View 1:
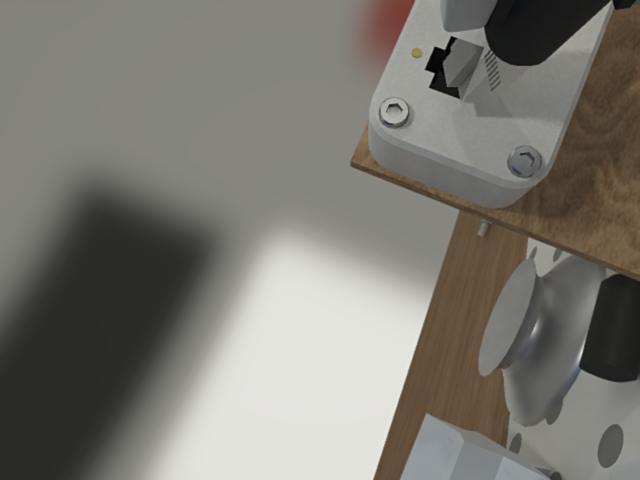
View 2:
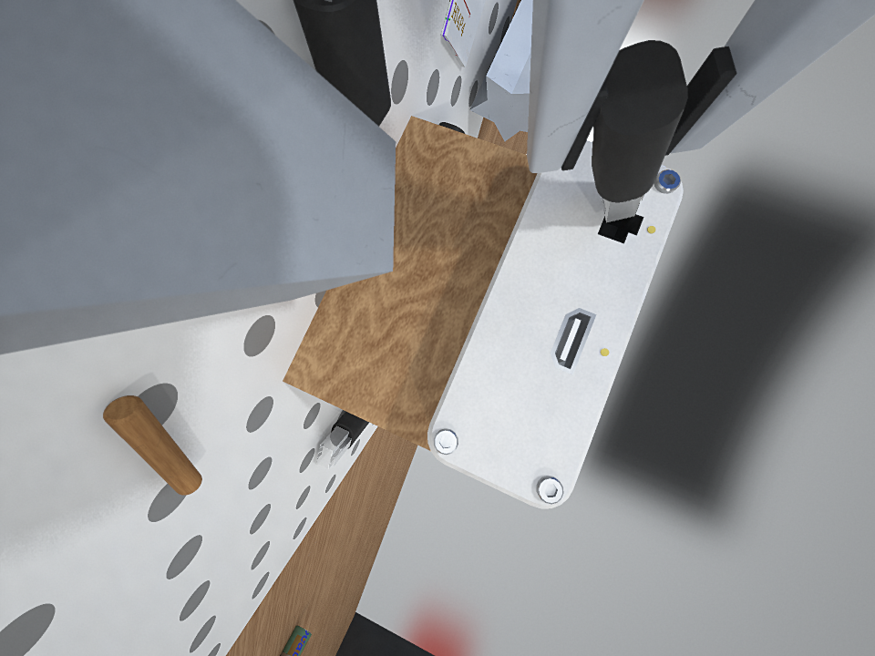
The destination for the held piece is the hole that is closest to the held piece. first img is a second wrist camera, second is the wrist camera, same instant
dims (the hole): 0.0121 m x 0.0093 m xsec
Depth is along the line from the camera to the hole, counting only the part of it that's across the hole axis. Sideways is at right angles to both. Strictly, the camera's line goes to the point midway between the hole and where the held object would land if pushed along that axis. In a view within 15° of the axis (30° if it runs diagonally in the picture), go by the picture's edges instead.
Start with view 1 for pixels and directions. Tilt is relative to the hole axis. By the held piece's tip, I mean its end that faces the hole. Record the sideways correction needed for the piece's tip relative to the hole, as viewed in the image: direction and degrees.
Right, 13.0°
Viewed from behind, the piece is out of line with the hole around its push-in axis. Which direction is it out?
Counterclockwise
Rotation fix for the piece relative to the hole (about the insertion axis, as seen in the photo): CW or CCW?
CW
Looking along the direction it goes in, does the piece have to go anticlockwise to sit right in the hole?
No
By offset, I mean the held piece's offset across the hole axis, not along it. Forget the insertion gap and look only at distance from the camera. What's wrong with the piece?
Too close to the camera.
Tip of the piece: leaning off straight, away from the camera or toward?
Toward
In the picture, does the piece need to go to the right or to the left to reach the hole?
It needs to go to the left.
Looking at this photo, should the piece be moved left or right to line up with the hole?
It should be moved left.
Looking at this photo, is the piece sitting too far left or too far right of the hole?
It's sitting too far right.
